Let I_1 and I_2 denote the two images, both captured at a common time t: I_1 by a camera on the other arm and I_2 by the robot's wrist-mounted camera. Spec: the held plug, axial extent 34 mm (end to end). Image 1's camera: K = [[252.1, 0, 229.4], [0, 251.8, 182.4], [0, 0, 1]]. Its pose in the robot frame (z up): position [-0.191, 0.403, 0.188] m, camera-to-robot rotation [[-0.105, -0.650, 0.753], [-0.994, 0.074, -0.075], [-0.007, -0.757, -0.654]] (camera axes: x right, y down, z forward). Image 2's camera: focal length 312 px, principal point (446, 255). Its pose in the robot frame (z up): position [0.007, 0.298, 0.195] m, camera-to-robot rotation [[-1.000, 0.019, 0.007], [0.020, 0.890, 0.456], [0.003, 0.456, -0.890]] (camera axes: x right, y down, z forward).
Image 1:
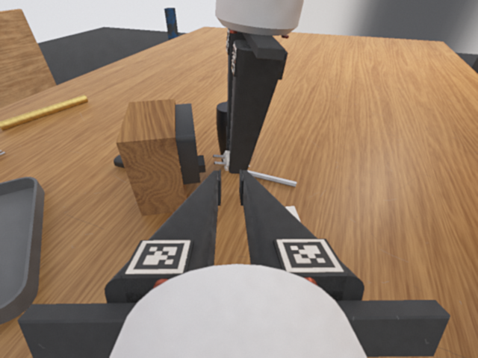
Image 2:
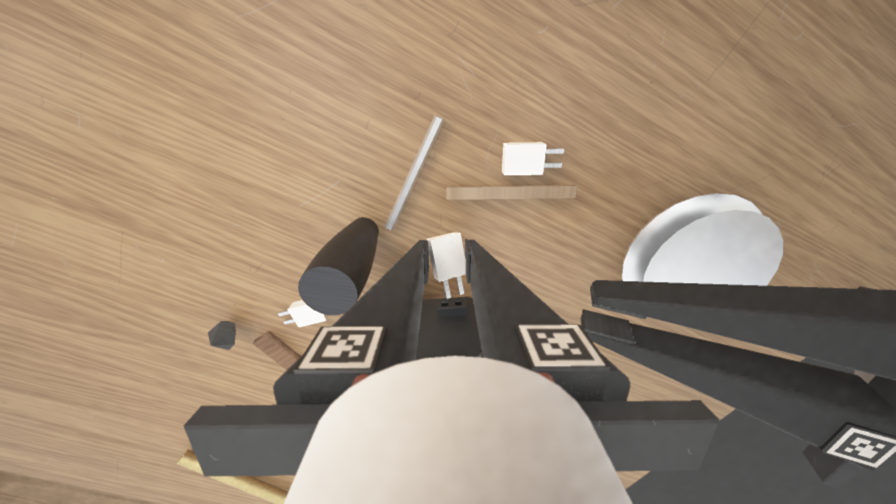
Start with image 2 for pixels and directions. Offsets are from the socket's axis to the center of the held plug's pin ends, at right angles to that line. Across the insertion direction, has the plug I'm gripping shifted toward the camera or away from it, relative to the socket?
It has shifted toward the camera.

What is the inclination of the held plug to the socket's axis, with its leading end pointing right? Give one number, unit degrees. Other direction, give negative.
6.1

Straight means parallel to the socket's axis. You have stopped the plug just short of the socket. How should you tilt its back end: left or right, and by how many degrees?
Right, 6.1°

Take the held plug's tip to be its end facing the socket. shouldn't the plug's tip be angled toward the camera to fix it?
no

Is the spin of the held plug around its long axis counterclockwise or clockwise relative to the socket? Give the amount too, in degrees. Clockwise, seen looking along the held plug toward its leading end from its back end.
Counterclockwise, 20.7 degrees
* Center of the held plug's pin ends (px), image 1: (213, 159)
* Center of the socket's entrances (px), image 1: (204, 163)
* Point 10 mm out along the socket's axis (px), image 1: (215, 162)
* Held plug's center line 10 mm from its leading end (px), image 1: (223, 160)
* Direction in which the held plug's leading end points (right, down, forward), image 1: [-0.92, -0.03, -0.39]
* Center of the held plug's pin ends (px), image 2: (454, 295)
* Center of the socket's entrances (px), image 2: (451, 303)
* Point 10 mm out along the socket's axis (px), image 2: (450, 289)
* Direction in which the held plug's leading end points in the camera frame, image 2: [0.19, 0.97, 0.18]
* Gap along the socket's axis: 8.8 mm
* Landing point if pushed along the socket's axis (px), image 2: (456, 308)
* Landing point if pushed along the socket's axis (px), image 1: (204, 160)

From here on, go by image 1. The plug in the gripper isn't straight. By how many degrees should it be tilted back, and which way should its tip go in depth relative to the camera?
15.3°, tip away from the camera

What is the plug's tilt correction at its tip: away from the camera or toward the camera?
The tip needs 15.3° away from the camera.
